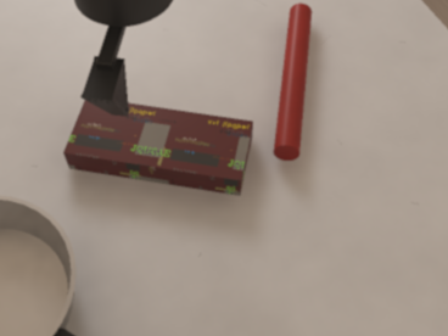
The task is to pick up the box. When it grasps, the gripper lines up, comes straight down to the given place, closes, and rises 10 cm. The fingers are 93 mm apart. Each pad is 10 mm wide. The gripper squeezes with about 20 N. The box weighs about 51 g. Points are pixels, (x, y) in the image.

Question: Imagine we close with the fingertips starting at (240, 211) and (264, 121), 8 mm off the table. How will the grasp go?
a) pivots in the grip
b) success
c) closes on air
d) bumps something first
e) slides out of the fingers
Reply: e
